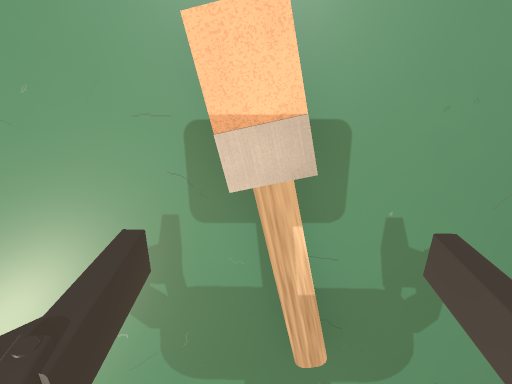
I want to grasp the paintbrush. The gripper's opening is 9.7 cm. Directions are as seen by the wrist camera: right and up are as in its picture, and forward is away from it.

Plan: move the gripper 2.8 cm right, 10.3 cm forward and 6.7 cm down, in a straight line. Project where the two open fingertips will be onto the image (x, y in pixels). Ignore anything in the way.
(241, 322) and (385, 324)

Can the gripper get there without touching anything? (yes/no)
no

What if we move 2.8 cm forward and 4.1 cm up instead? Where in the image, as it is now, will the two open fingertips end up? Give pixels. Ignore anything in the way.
(169, 146) and (393, 148)

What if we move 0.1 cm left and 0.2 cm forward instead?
(146, 250) and (420, 254)

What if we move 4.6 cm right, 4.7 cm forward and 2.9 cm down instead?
(273, 292) and (470, 296)

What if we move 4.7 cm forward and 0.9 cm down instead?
(180, 252) and (376, 255)
